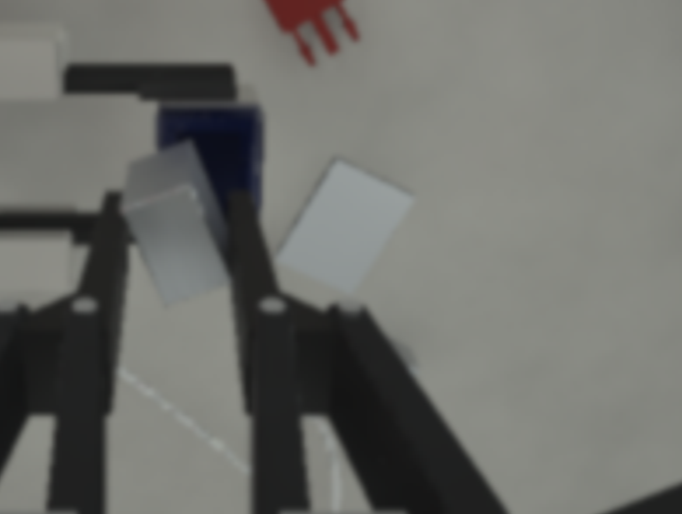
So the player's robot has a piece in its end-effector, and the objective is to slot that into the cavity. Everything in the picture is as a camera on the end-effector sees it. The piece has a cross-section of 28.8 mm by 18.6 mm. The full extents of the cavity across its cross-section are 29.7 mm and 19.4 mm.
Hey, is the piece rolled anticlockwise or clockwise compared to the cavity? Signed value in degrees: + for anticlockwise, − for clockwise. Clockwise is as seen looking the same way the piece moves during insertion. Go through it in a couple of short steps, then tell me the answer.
Across its leading end, its midline runs from (150, 205) to (207, 184)
Matched to the cavity, that would run from (148, 194) to (209, 194)
So it's rolled about 22° anticlockwise
So: 22
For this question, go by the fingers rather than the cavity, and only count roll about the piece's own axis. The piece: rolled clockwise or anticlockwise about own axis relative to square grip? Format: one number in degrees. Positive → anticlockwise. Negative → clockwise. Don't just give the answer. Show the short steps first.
Across its leading end, its midline runs from (150, 205) to (207, 184)
Square in the fingers, that would run from (148, 194) to (209, 194)
So it's rolled about 22° anticlockwise
So: 22
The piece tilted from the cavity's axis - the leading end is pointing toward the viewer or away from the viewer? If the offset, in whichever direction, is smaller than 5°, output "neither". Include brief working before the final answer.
If it were straight, the piece would be seen about 23° from end-on
It's seen about 23° from end-on
Its tail end leans 23 - 23 = 0°
So: neither
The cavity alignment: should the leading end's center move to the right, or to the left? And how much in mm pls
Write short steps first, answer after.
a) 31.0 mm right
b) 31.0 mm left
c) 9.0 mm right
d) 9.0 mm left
Leading end at (178, 194), cavity at (209, 184)
Gap along the axis ≈ 2.3 mm
Pushed straight in, it lands at (178, 191)
Its miss has a component of 31.1 px to the left
Scale that way ≈ 3.47 px/mm
Offset = 31.1 / 3.47 = 9.0 mm
So: c
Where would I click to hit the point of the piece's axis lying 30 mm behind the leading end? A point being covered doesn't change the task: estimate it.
(177, 241)
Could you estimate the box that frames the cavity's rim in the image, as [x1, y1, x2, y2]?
[175, 135, 244, 231]
